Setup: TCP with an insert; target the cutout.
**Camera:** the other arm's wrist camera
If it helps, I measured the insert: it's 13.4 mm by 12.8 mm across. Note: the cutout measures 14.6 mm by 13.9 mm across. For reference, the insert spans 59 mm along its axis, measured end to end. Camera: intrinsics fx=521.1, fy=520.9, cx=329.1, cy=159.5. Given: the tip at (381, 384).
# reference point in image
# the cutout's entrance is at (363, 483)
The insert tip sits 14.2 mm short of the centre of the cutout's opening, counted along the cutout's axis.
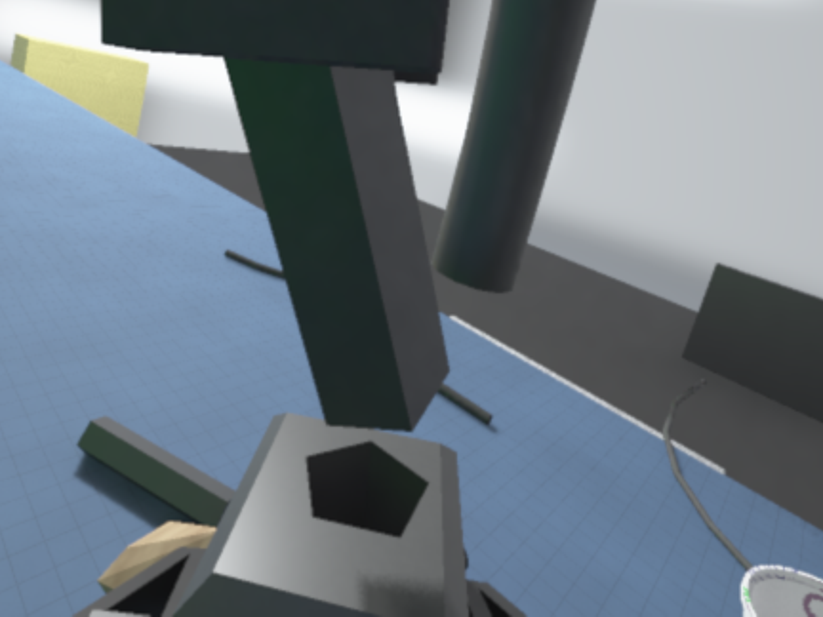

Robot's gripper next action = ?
Swing the insert's rear end 16° to the right and 12° away from the viewer, pivoting on its tip. Twist it 8° anticlockwise, as seen from its rear end. Move the insert 0.8 mm to the left and 3.7 mm away from the viewer. Then guide it straight in.

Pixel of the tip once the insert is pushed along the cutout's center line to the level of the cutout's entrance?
(368, 510)

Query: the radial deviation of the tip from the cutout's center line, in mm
3.8
